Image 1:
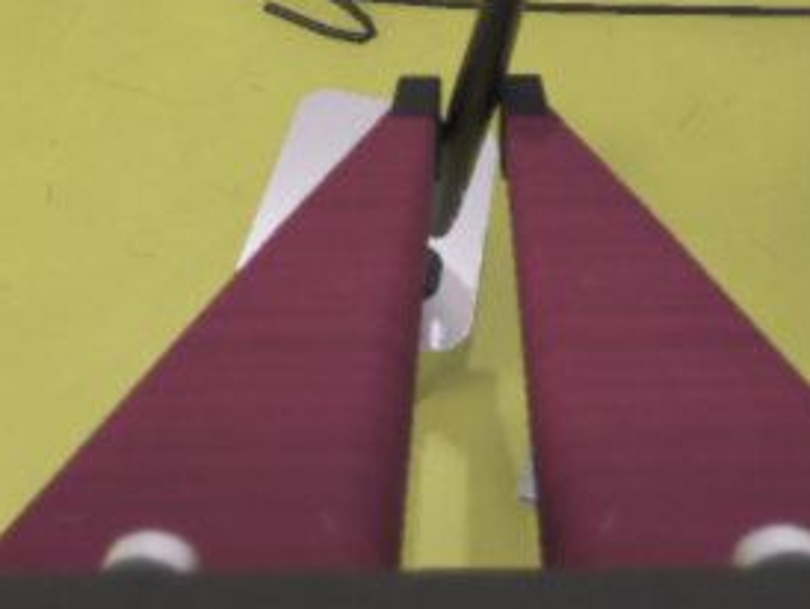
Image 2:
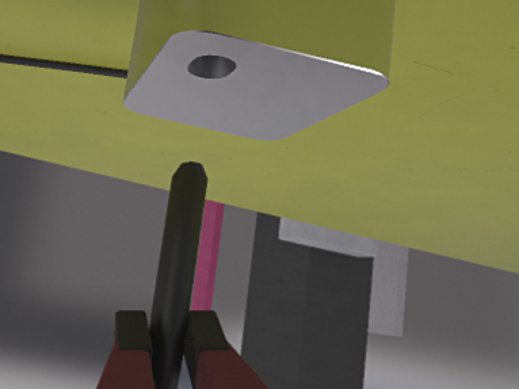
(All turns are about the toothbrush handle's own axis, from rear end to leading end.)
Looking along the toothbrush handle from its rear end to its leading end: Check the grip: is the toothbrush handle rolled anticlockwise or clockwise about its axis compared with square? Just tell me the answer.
clockwise
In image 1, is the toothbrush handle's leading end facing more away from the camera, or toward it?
away
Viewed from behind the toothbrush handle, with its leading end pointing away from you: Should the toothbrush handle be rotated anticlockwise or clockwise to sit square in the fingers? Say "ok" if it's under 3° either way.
anticlockwise
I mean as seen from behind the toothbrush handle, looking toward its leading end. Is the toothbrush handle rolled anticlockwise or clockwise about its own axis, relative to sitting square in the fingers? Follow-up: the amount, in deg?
27° clockwise
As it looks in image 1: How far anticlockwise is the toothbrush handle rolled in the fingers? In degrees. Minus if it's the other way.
-27
